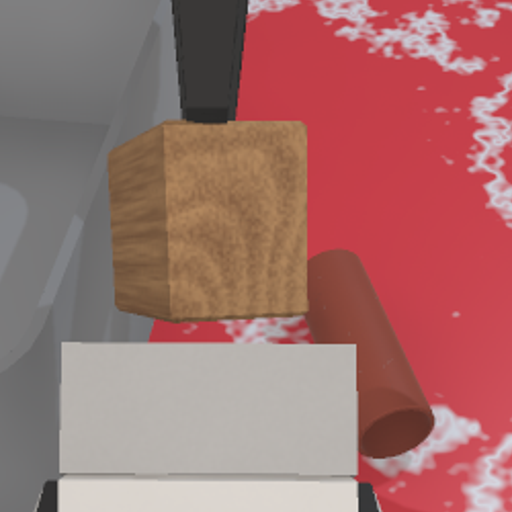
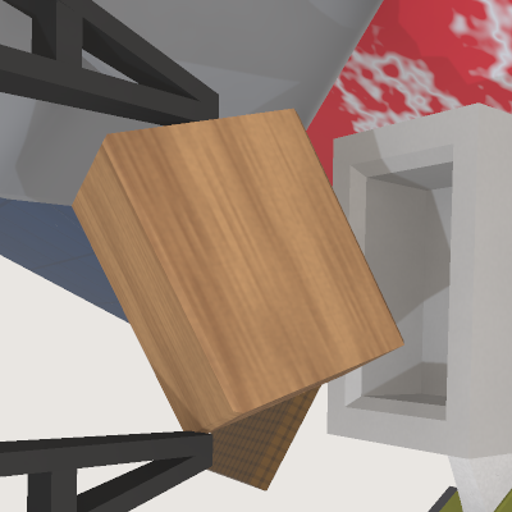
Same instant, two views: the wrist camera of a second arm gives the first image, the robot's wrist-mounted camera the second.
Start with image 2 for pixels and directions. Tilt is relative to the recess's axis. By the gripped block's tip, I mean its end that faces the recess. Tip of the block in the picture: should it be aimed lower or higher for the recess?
lower
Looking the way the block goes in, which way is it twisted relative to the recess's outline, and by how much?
Counterclockwise, 17°
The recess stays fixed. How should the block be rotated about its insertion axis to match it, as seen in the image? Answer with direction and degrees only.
clockwise 17 degrees
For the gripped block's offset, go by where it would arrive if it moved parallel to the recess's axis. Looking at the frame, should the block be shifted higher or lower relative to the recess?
Lower
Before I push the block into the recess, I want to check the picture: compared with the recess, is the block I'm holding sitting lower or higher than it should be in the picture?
higher
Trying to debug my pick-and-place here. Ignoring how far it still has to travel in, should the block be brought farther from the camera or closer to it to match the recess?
Closer
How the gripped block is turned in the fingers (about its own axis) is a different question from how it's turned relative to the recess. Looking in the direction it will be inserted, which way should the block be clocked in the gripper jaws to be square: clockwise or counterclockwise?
Clockwise
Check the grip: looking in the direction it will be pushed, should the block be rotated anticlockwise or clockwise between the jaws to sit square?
It should be rotated clockwise between the jaws.
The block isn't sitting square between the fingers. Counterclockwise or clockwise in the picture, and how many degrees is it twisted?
Counterclockwise, 17°
